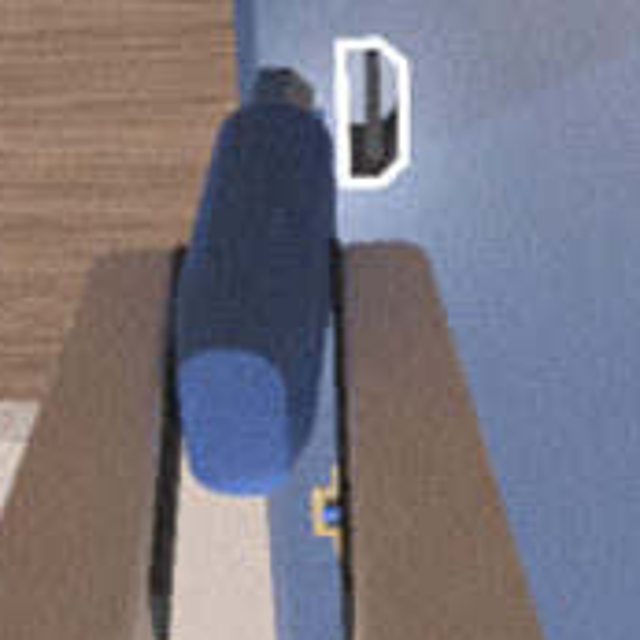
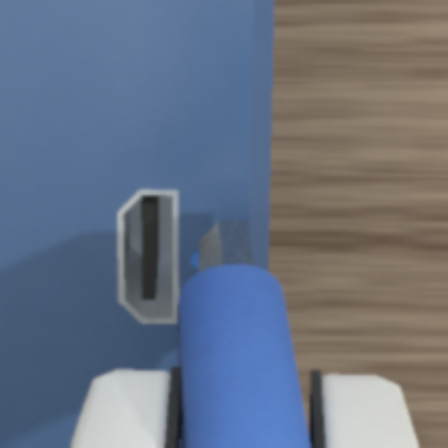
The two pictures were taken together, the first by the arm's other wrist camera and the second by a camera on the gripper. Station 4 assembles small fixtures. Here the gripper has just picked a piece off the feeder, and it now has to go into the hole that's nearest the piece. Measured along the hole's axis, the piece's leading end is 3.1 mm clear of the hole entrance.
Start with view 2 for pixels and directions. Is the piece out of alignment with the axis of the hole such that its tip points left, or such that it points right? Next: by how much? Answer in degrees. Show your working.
Tip at (222, 280)
10 mm back along its center line: (230, 352)
If it were straight, that would be at (222, 349)
The difference has a component of 9.1 px right
At about 11.15 px/mm, that's 9.1 / 11.15 = 0.8 mm
Its back end leans asin(0.8 / 10) = 5° that way, so its tip points left
Answer: 5° left
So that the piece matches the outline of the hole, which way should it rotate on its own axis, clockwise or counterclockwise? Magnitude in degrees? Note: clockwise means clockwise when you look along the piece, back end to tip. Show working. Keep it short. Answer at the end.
Across its tip, its midline runs from (198, 281) to (245, 279)
Matched to the hole, that would run from (198, 281) to (245, 279)
So it's rolled about 0°
Answer: 0°
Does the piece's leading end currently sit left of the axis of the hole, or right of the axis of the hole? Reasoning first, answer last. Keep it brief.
Tip at (222, 280), hole at (148, 257)
Gap along the axis ≈ 3.1 mm
Pushed straight in, it lands at (222, 260)
Its miss has a component of 74.0 px right
Scale that way ≈ 10.23 px/mm
Offset = 74.0 / 10.23 = 7.2 mm
Answer: Right
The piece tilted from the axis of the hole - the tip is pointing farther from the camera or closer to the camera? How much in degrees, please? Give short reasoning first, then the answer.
Tip at (222, 280)
10 mm back along its center line: (230, 352)
If it were straight, that would be at (222, 349)
The difference has a component of 2.6 px farther from the camera
At about 9.13 px/mm, that's 2.6 / 9.13 = 0.3 mm
Its back end leans asin(0.3 / 10) = 2° that way, so its tip points closer to the camera
Answer: 2° closer
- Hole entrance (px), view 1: (373, 114)
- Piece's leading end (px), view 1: (289, 134)
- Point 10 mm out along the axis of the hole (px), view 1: (376, 182)
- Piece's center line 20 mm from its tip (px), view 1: (262, 278)
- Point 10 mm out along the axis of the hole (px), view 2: (143, 324)
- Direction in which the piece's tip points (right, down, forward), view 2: [-0.08, -0.39, 0.92]
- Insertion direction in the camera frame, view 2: [0.00, -0.36, 0.93]
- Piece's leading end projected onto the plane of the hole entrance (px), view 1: (290, 114)
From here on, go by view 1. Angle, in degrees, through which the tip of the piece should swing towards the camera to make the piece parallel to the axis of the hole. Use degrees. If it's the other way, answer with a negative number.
2
